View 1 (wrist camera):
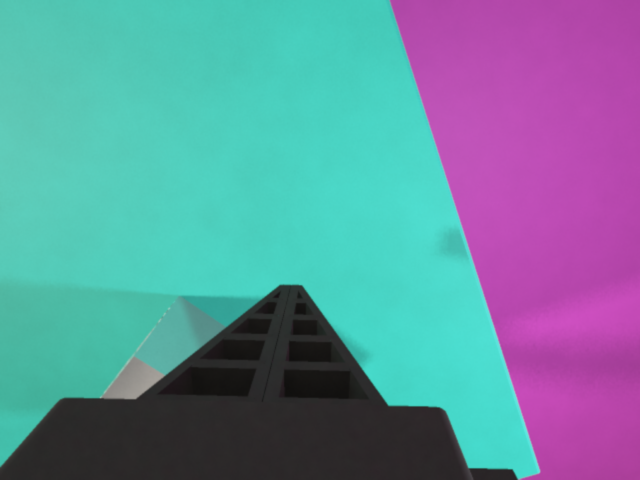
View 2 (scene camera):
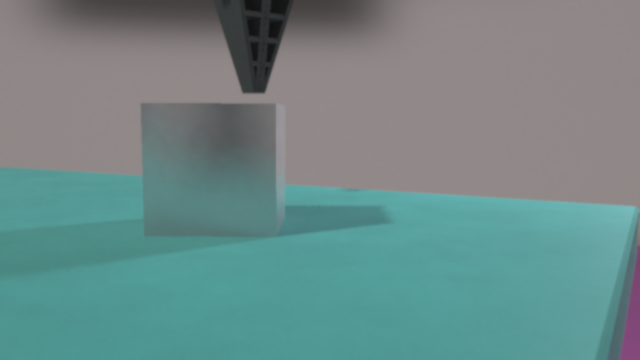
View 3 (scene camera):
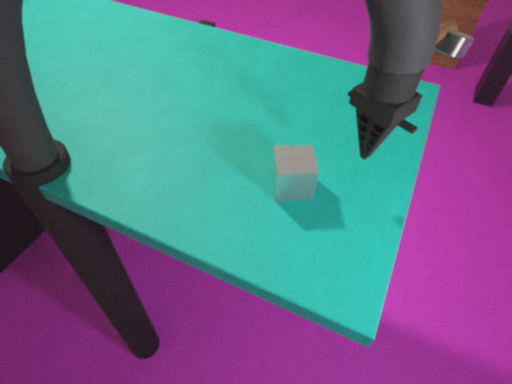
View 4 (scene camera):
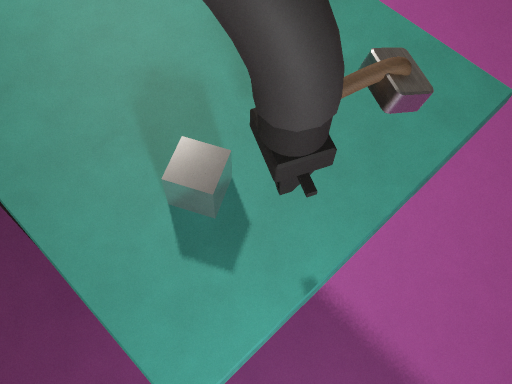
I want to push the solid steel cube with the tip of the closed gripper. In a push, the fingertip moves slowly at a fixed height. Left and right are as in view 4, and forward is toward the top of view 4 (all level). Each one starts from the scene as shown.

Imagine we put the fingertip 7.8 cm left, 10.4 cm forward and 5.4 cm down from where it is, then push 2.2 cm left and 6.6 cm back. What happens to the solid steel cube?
It slides, and turns counterclockwise by about 40° (seen from above).

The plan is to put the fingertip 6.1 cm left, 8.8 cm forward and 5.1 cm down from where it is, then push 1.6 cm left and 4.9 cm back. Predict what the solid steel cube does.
It slides, and turns clockwise by about 30° (seen from above).

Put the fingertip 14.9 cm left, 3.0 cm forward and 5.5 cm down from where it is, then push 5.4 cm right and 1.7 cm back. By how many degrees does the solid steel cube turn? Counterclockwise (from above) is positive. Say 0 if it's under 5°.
49

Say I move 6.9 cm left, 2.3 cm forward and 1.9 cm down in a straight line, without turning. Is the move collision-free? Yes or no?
No

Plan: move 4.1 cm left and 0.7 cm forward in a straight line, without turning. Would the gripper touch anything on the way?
No

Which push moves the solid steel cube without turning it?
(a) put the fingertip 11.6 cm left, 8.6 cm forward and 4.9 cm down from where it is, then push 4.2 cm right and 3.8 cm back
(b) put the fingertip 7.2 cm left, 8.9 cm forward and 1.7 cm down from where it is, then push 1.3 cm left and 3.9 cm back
(b)

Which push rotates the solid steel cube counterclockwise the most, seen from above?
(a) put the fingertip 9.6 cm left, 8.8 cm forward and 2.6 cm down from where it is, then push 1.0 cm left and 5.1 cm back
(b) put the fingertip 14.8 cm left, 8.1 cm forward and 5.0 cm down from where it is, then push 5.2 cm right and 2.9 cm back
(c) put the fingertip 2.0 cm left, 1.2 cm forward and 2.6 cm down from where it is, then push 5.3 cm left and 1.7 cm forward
(a)

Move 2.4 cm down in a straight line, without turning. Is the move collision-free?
Yes.

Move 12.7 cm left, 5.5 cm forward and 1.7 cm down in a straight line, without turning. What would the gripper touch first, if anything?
The solid steel cube

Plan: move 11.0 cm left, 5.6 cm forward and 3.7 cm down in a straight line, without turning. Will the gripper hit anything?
Yes.
